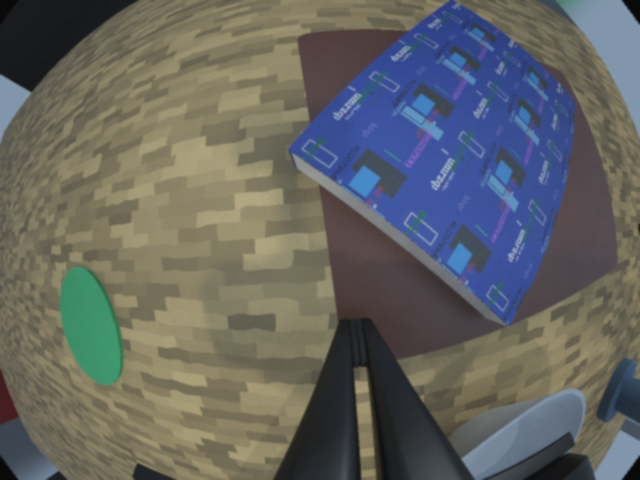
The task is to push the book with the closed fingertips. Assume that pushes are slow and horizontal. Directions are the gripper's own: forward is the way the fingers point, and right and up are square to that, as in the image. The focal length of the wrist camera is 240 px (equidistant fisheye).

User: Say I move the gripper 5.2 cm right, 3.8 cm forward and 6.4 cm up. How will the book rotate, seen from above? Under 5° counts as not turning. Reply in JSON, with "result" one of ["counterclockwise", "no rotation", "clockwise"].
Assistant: {"result": "no rotation"}

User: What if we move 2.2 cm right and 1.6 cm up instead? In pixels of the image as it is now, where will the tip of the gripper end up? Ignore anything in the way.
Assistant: (408, 289)

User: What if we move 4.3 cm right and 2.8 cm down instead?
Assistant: (430, 349)

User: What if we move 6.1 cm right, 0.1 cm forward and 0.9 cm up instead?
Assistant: (479, 294)

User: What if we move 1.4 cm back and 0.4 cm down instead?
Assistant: (357, 350)

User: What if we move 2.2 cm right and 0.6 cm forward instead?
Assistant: (399, 308)

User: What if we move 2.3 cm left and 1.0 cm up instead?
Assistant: (301, 305)

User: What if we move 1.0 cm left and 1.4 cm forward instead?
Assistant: (332, 300)
